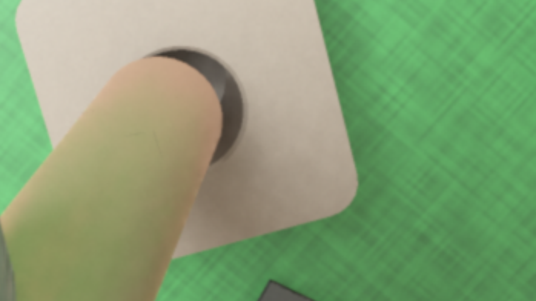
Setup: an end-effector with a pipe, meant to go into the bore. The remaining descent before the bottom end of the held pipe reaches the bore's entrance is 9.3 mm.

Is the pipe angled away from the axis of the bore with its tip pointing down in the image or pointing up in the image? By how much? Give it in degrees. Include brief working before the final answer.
Tip at (159,117)
50 mm back along its center line: (69,272)
If it were straight, that would be at (180,229)
The difference has a component of 47.9 px down in the image
At about 9.67 px/mm, that's 47.9 / 9.67 = 5.0 mm
Its rear end leans asin(5.0 / 50) = 6° that way, so its tip points up in the image
=> 6° up
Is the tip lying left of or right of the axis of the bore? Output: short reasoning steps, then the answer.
Tip at (159,117), bore at (180,113)
Gap along the axis ≈ 9.3 mm
Pushed straight in, it lands at (156,104)
Its miss has a component of 23.6 px left
Scale that way ≈ 6.7 px/mm
Offset = 23.6 / 6.7 = 3.5 mm
=> Left
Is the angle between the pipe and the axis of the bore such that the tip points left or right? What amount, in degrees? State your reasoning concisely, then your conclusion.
Tip at (159,117)
50 mm back along its center line: (69,272)
If it were straight, that would be at (180,229)
The difference has a component of 110.7 px left
At about 10.17 px/mm, that's 110.7 / 10.17 = 10.9 mm
Its rear end leans asin(10.9 / 50) = 13° that way, so its tip points right
=> 13° right
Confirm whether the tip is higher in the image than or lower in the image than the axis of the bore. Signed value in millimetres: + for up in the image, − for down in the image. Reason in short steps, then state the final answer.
Tip at (159,117), bore at (180,113)
Gap along the axis ≈ 9.3 mm
Pushed straight in, it lands at (156,104)
Its miss has a component of 8.7 px up in the image
Scale that way ≈ 6.55 px/mm
Offset = 8.7 / 6.55 = 1.3 mm
=> 1.3
